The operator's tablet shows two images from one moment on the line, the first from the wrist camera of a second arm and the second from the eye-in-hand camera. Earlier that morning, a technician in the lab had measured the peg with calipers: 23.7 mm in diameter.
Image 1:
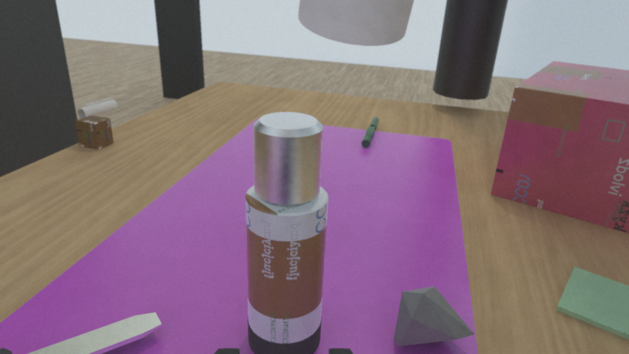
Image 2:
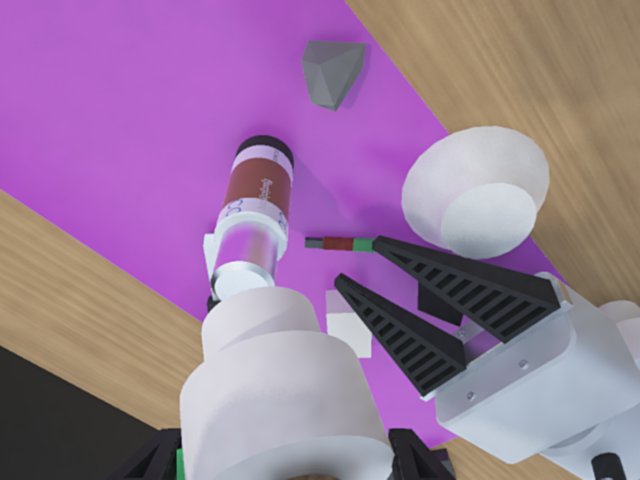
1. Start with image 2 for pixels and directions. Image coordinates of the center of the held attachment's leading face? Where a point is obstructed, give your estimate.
(259, 325)

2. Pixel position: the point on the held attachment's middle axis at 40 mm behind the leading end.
(287, 454)

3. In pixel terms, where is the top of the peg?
(241, 289)

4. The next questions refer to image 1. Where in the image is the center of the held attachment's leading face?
(351, 23)

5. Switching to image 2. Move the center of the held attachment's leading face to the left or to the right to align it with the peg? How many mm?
Left, 7 mm

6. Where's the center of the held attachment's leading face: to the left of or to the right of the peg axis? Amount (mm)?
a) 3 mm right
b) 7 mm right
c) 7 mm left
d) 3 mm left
b

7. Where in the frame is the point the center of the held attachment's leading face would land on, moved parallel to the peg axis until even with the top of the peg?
(268, 256)

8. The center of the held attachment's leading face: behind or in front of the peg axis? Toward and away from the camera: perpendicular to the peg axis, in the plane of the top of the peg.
In front

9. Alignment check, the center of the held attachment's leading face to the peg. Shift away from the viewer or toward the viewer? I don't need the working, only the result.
Away

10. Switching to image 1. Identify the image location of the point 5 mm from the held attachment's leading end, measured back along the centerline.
(354, 7)

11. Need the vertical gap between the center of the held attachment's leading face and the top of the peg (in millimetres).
32 mm

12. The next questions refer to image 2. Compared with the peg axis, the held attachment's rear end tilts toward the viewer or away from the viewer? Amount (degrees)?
Away, 1.4 deg

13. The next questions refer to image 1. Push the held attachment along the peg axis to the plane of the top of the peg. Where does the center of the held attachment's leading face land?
(344, 122)

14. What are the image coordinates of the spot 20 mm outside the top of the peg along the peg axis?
(289, 60)

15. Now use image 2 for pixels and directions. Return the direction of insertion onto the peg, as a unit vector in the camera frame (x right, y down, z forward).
[0.00, -0.62, 0.79]

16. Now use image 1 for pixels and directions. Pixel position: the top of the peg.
(288, 120)

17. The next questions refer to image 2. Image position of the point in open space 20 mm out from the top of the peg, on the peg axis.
(234, 330)
